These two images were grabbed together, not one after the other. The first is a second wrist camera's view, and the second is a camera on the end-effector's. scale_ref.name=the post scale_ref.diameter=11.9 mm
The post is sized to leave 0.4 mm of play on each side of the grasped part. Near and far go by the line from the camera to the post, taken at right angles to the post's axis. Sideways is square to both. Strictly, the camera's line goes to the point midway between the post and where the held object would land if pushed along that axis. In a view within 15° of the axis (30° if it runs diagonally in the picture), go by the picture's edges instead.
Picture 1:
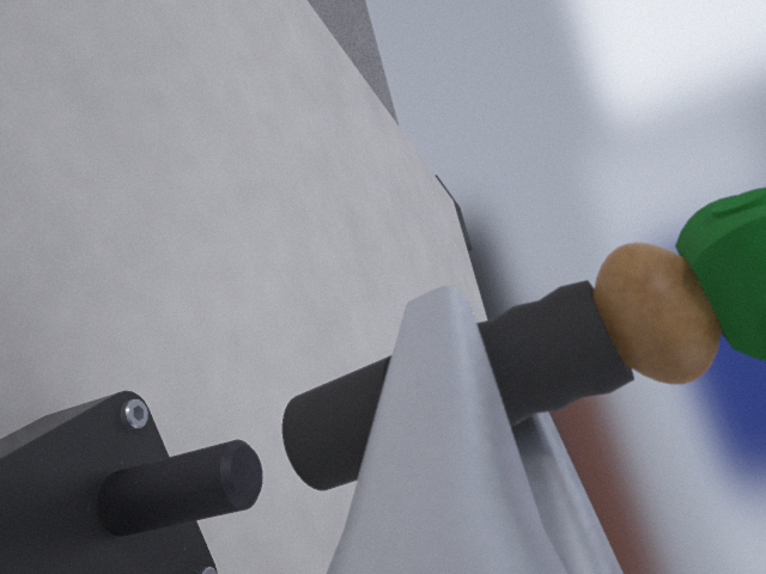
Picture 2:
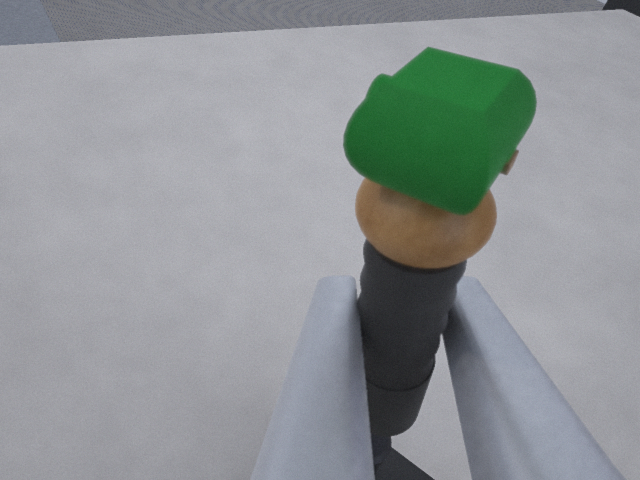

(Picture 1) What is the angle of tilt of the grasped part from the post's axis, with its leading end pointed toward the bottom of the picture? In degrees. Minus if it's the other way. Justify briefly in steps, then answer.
Leading end at (313, 441)
50 mm back along its center line: (601, 332)
If it were straight, that would be at (616, 366)
The difference has a component of 34.4 px toward the top of the picture
At about 7.34 px/mm, that's 34.4 / 7.34 = 4.7 mm
Its back end leans asin(4.7 / 50) = 5° that way, so its leading end points toward the bottom of the picture
Answer: +5

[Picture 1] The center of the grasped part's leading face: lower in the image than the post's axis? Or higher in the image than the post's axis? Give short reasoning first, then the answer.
Leading end at (313, 441), post at (247, 472)
Gap along the axis ≈ 12.9 mm
Pushed straight on, it lands at (250, 457)
Its miss has a component of 14.5 px toward the top of the picture
Scale that way ≈ 5.89 px/mm
Offset = 14.5 / 5.89 = 2.5 mm
Answer: higher

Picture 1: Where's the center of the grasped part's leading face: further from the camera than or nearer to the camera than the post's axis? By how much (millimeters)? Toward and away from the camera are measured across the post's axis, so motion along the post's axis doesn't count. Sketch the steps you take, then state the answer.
Picture 1: leading end at (313, 441), post at (247, 472)
Picture 2: leading end at (382, 400), post at (368, 436)
Let g be the gap along the axis, d the offset away from picture 1's camera, and s the offset downward in picture 1
s ≈ -2.5 mm
In picture 1 it looks 11.5 mm out along the axis: 0.83 g + 0.56 d + 0.01 s = 11.5
In picture 2 it looks 8.0 mm out along the axis: 0.46 g + 0.82 d - 0.34 s = 8.0
Solving: g = 12.9 mm, d = 1.5 mm
Answer: 1.5 mm further

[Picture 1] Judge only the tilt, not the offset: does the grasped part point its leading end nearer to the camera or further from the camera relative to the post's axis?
further

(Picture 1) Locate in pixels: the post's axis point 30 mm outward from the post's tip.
(406, 434)

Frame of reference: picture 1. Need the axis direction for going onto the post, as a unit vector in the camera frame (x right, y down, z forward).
[-0.91, 0.30, 0.30]

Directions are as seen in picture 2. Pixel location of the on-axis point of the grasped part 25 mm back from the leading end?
(395, 337)

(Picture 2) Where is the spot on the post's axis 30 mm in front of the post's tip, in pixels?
(407, 373)

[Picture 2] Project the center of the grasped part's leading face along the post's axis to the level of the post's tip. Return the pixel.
(367, 424)
